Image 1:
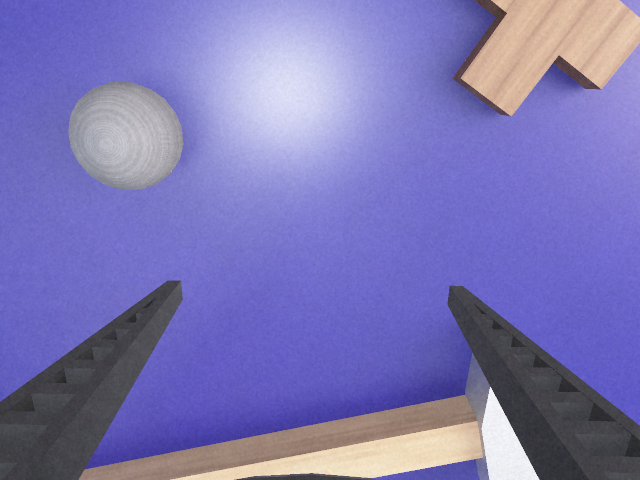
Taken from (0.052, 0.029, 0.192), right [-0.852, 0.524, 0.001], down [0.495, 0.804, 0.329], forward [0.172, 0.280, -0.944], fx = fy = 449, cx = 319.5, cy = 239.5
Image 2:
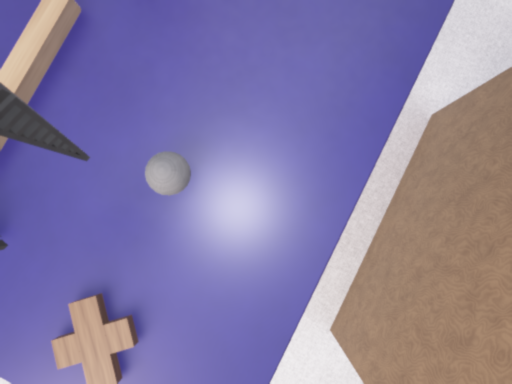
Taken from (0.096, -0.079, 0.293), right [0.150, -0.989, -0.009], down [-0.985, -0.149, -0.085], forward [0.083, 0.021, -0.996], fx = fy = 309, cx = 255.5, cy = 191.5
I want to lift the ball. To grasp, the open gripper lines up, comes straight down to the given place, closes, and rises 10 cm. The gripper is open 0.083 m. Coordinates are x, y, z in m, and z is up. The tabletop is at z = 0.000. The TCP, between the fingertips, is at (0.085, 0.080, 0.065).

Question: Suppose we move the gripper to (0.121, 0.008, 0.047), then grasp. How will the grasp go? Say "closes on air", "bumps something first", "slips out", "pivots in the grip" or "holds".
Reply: closes on air

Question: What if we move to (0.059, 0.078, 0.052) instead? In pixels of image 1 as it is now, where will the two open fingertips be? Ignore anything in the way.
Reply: (252, 228) and (505, 233)

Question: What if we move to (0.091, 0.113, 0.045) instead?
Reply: (239, 340) and (460, 344)

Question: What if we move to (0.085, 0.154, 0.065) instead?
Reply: (307, 448) and (539, 452)
